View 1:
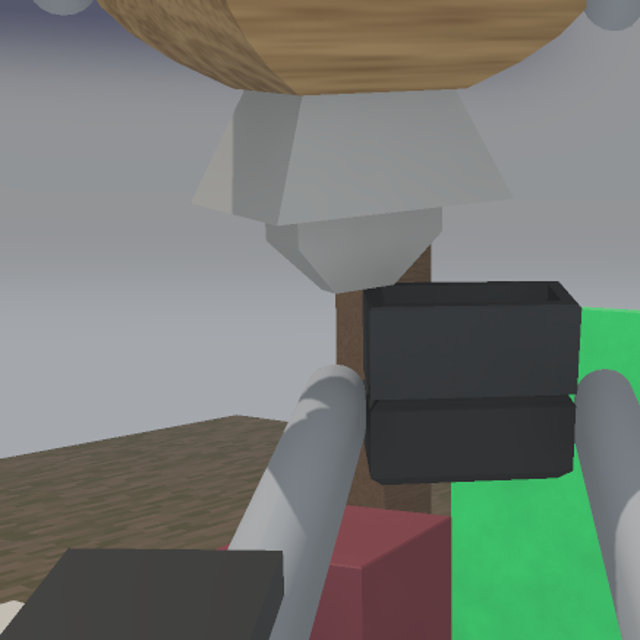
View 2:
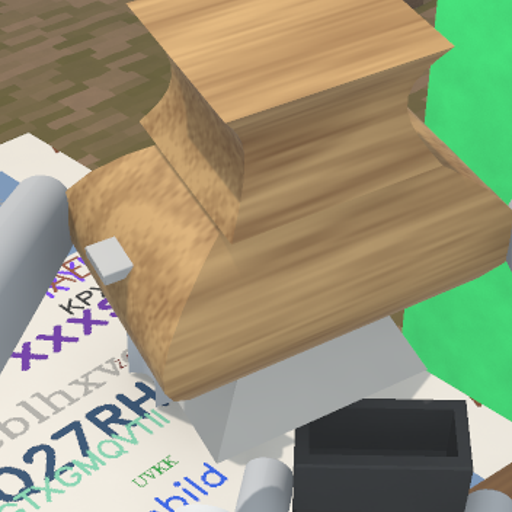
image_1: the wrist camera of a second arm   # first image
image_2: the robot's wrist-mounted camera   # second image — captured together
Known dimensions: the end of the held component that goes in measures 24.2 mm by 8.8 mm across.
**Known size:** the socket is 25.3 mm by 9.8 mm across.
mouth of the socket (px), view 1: [469, 293]
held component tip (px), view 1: [358, 287]
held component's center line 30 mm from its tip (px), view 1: [350, 72]
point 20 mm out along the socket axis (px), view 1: [473, 153]
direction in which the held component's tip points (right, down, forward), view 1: [-0.01, 0.95, 0.32]
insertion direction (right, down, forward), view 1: [-0.04, 0.94, 0.35]
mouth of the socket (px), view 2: [382, 431]
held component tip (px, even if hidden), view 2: [290, 412]
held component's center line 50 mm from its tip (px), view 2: [288, 195]
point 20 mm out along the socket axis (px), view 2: [391, 358]
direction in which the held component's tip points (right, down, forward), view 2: [-0.02, 0.73, 0.68]
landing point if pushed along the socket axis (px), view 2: [290, 413]
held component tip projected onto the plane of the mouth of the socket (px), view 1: [358, 288]
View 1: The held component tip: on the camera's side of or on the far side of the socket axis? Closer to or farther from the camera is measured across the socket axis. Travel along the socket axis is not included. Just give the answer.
far side
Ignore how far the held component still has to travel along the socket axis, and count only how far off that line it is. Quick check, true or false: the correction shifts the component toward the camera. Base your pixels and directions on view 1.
True
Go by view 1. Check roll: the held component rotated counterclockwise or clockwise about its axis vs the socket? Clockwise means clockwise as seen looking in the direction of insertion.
counterclockwise
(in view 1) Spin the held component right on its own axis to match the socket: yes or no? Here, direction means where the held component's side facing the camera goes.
no
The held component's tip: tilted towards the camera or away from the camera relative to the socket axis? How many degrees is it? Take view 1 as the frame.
towards, 2 degrees
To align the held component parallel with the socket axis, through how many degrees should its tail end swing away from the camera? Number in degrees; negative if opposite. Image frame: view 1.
-2
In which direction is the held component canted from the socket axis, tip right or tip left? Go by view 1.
right
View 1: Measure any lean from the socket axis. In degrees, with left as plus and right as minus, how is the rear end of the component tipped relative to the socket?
+2°
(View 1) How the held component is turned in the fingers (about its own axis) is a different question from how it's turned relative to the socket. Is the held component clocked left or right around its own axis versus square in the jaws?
right
